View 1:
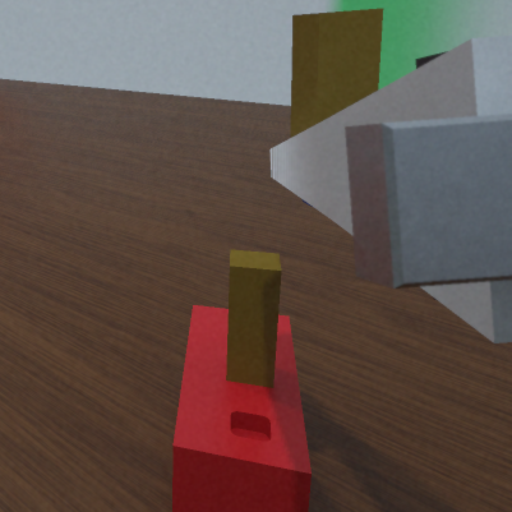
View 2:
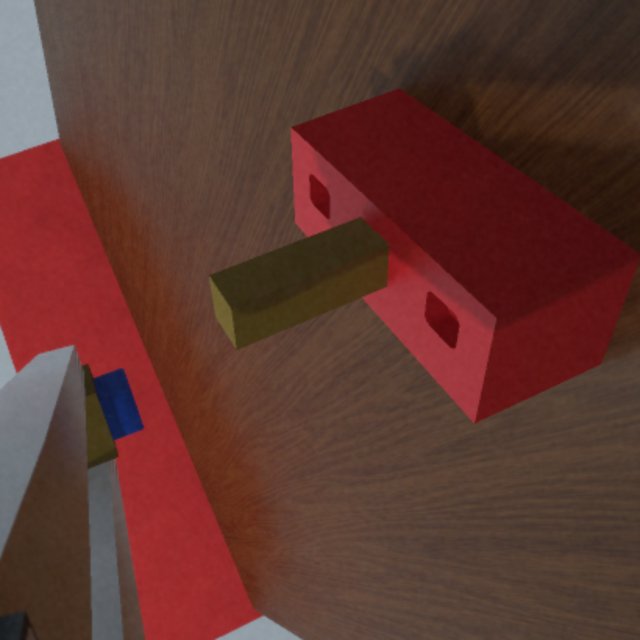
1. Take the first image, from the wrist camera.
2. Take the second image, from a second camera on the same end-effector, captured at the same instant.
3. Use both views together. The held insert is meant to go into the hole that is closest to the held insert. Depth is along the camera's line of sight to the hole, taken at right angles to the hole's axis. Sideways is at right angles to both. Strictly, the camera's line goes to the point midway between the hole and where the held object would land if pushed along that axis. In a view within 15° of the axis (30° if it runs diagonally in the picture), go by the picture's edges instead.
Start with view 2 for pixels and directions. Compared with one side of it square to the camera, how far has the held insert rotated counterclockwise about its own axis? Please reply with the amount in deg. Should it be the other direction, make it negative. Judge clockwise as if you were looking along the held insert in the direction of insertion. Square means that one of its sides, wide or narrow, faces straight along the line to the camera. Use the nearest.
-30
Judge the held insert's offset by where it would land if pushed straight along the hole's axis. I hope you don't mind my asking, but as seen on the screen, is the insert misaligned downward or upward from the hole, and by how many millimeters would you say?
Upward, 9.5 mm
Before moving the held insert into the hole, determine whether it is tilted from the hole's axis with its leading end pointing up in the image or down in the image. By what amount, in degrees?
2° down
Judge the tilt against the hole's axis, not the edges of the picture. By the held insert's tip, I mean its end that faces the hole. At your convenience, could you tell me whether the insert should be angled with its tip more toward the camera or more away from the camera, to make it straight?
Away
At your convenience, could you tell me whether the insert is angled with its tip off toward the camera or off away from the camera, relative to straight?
Toward
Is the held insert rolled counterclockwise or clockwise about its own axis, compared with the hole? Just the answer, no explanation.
Counterclockwise
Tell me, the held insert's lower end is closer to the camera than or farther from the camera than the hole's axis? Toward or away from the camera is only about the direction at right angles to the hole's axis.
Closer
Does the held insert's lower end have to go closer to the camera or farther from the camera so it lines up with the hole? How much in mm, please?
11.8 mm farther
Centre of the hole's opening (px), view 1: (250, 425)
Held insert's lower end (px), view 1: (328, 204)
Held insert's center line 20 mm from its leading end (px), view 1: (331, 124)
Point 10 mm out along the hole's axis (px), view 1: (251, 396)
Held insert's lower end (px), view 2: (133, 397)
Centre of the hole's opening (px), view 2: (441, 320)
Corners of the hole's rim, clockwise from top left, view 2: (427, 287), (460, 319), (455, 352), (423, 320)
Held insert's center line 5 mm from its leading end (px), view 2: (108, 407)
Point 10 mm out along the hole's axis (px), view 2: (401, 337)
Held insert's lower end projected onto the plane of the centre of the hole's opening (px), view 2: (445, 267)
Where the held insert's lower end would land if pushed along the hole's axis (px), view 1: (309, 434)
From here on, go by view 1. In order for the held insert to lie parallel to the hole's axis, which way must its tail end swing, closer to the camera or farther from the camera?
Closer
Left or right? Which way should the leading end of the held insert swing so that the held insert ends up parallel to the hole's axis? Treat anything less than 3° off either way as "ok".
ok
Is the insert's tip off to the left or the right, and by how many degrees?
The right, 2°
